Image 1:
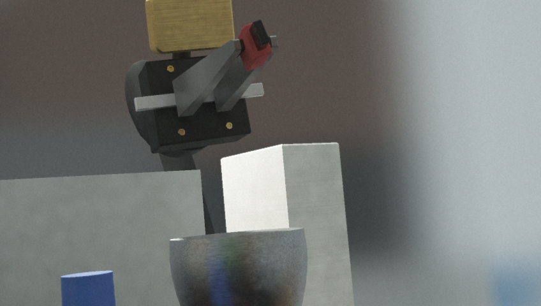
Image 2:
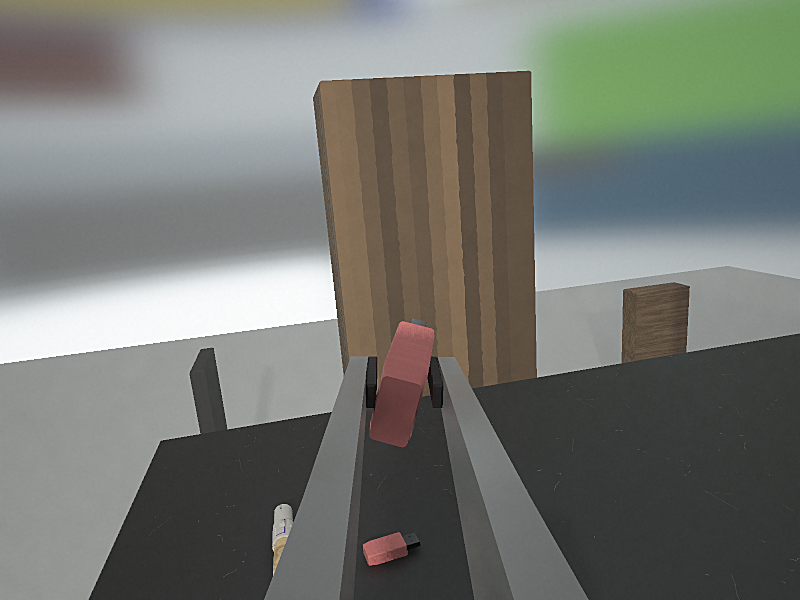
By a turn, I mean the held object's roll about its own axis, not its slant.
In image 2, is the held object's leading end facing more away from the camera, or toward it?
Away

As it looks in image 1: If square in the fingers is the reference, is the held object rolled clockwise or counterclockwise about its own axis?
Counterclockwise
